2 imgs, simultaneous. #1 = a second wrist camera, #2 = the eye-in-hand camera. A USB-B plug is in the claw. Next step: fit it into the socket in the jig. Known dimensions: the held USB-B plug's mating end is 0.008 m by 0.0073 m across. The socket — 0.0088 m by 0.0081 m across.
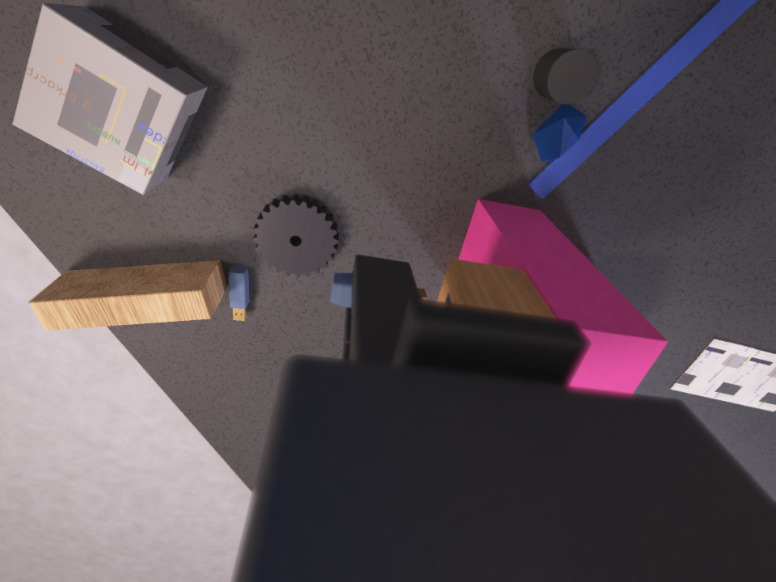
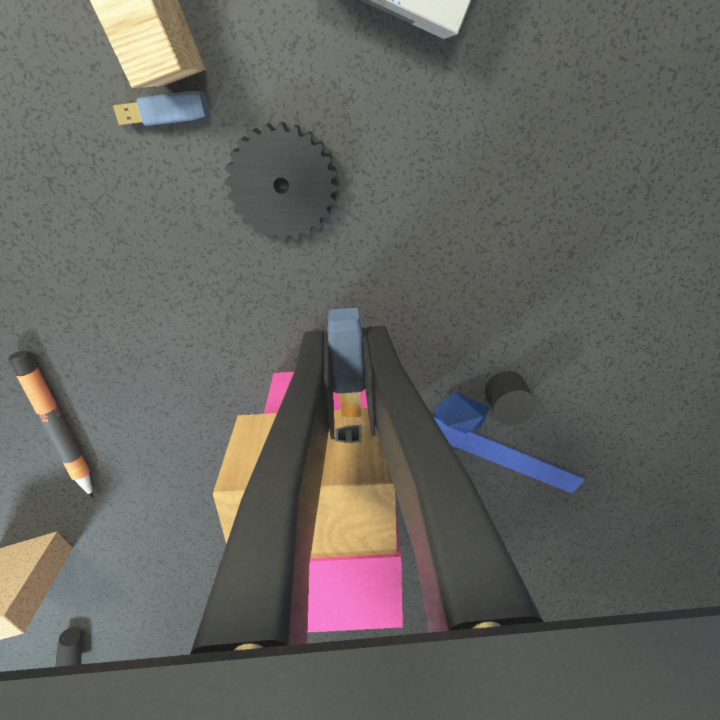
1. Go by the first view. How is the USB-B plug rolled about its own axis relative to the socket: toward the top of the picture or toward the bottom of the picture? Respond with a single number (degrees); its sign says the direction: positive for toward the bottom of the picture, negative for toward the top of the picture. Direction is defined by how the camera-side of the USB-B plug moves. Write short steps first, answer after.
Across its leading end, its midline runs from (423, 307) to (427, 293)
Matched to the socket, that would run from (422, 307) to (427, 293)
So it's rolled about 2° toward the top of the picture
Final answer: -2
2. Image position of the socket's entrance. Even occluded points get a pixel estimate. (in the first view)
(447, 307)
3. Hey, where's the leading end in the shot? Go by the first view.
(424, 300)
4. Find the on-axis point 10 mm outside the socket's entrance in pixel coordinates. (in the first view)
(425, 304)
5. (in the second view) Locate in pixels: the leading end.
(351, 411)
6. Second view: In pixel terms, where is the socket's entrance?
(348, 434)
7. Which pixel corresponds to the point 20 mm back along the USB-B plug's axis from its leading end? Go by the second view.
(347, 366)
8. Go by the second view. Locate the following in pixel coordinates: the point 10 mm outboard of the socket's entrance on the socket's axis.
(346, 413)
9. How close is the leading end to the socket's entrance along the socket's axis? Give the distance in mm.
10.5 mm
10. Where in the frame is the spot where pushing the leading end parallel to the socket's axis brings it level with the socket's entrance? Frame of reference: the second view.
(352, 433)
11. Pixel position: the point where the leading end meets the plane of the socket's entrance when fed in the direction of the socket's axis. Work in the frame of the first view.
(448, 304)
